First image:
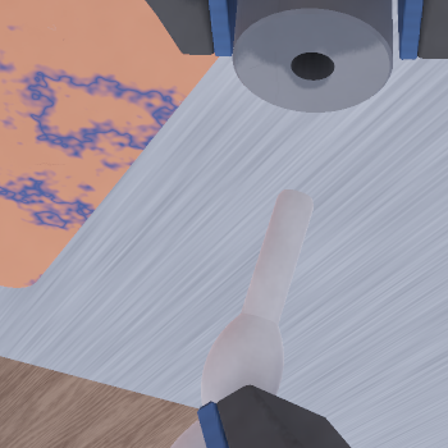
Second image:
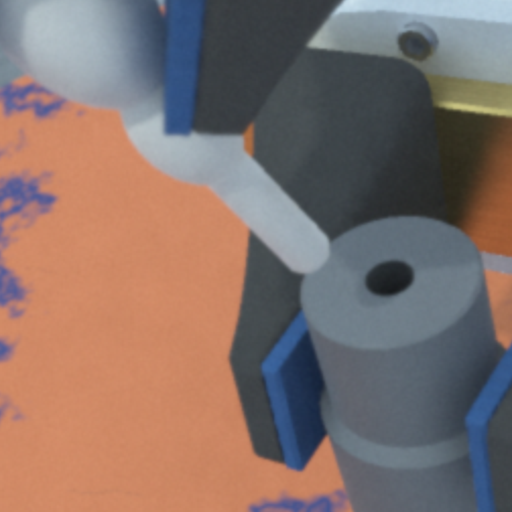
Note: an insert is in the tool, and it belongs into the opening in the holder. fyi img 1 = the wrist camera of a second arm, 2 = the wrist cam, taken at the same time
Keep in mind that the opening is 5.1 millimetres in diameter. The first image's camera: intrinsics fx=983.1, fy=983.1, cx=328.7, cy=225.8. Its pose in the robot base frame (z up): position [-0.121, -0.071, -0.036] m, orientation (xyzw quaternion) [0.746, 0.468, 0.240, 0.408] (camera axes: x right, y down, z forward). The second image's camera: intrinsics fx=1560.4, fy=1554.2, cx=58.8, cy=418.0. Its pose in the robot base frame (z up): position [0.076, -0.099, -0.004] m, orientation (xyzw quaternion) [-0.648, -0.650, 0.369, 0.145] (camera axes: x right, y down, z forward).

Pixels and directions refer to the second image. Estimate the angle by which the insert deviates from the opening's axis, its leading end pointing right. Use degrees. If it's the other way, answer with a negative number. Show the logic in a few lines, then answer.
Leading end at (312, 257)
30 mm back along its center line: (126, 66)
If it were straight, that would be at (238, 3)
The difference has a component of 124.8 px left
At about 12.16 px/mm, that's 124.8 / 12.16 = 10.3 mm
Its tail end leans asin(10.3 / 30) = 20° that way, so its leading end points right
Answer: 20
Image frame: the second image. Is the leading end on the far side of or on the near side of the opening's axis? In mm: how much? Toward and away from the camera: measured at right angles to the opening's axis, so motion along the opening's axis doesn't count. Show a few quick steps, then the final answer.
The second image: leading end at (312, 257), opening at (389, 278)
The first image: leading end at (297, 195), opening at (312, 66)
Let g be the gap along the axis, d the offset away from the second image's camera, and s the offset to the right in the second image
s ≈ -6.7 mm
In the second image it looks 3.8 mm out along the axis: 0.71 g + 0.71 d + 0.02 s = 3.8
In the first image it looks 15.2 mm out along the axis: 0.78 g - 0.5 d - 0.39 s = 15.2
Solving: g = 12.0 mm, d = -6.5 mm
Answer: near side, 6.5 mm
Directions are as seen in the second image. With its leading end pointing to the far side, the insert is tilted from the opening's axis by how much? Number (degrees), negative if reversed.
2
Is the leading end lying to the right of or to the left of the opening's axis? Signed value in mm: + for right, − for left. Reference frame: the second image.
-6.7
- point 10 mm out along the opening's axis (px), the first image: (310, 136)
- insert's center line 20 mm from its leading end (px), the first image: (247, 356)
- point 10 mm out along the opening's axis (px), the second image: (372, 208)
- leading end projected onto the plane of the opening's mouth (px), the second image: (336, 339)
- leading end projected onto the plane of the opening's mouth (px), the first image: (301, 113)
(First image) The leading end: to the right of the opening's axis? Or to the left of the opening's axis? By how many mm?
left, 1.1 mm
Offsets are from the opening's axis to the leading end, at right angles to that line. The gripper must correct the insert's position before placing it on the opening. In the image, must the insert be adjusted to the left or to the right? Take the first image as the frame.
To the right
